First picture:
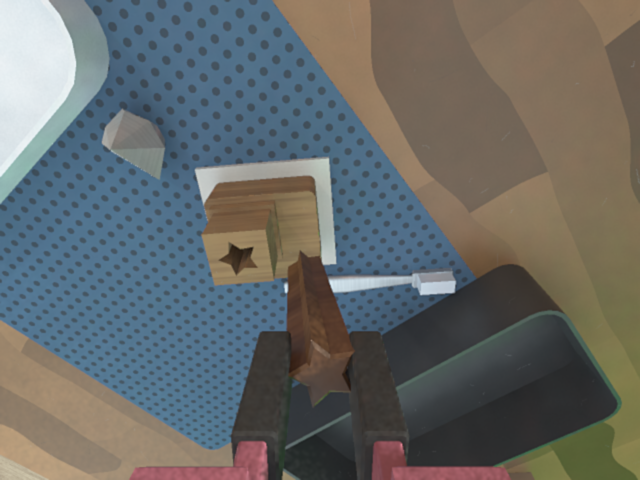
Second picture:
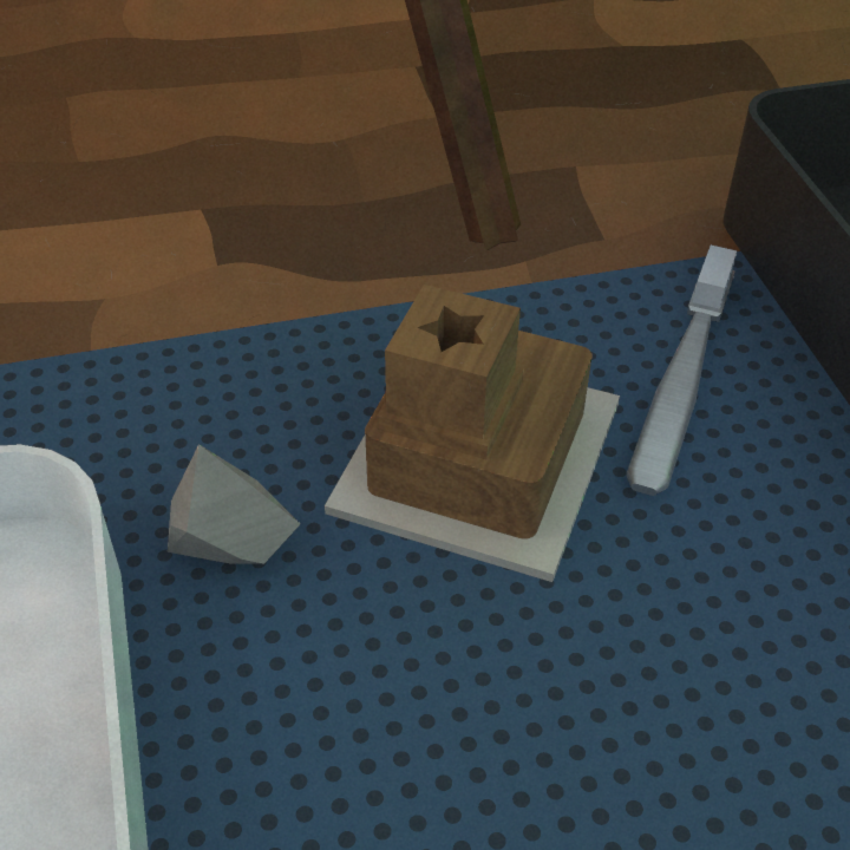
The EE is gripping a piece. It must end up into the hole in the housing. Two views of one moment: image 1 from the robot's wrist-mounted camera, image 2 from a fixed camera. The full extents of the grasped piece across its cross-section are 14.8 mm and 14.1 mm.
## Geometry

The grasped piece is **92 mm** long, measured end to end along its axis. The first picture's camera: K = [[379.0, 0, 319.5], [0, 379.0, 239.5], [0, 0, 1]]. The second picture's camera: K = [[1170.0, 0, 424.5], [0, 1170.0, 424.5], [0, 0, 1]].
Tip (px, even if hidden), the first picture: [305, 265]
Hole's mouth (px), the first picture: [239, 258]
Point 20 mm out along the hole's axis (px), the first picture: [230, 284]
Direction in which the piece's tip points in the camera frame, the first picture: [-0.08, -0.17, 0.98]
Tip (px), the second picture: [497, 238]
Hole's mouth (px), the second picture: [454, 328]
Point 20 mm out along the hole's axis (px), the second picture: [455, 268]
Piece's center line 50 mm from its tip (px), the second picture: [452, 61]
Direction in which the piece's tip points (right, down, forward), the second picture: [0.26, 0.80, 0.55]
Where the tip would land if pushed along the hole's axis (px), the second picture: [496, 261]
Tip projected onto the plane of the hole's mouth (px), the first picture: [305, 256]
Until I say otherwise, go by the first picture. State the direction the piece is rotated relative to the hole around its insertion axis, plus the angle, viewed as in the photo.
clockwise, 4.7°
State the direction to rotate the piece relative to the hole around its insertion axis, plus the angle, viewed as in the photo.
counterclockwise, 4.7°
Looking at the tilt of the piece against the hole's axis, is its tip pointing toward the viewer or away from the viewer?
Away
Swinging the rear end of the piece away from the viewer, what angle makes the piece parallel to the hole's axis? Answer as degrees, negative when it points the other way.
19.2
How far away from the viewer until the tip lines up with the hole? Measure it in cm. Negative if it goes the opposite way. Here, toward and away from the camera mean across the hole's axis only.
0.74
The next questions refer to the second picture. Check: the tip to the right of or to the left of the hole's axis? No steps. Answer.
Right
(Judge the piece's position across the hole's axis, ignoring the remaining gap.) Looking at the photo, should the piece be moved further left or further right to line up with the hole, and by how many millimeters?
Further left, 10.5 mm
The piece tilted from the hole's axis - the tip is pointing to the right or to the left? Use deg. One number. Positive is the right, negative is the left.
16.0
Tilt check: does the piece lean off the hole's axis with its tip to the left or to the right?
Right
